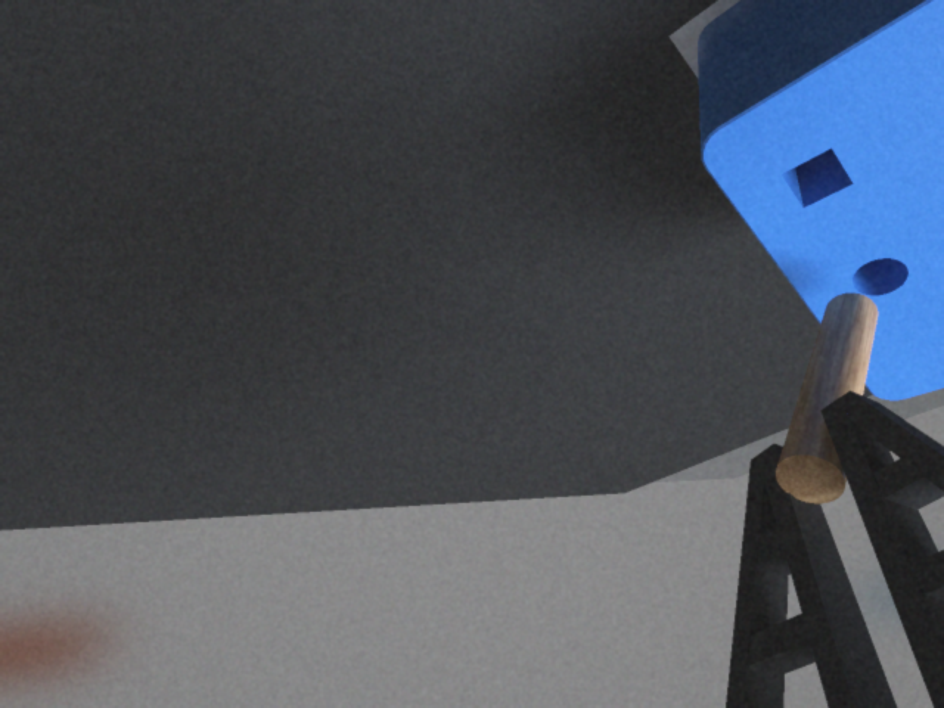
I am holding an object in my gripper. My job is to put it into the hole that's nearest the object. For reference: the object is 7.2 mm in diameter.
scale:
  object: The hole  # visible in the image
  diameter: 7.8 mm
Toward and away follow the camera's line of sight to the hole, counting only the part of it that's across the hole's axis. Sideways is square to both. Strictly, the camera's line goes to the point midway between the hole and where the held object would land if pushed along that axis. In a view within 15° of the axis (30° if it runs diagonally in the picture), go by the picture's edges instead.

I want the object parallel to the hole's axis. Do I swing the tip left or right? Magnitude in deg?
left, 11°

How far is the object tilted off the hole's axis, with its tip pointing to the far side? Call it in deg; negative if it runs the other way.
17
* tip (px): (851, 313)
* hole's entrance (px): (879, 277)
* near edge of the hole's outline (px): (875, 259)
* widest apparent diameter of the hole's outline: 57 px
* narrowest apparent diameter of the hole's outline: 36 px
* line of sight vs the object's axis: 30°
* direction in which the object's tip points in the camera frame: [0.51, -0.53, 0.68]
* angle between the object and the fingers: 30°
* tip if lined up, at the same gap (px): (891, 313)
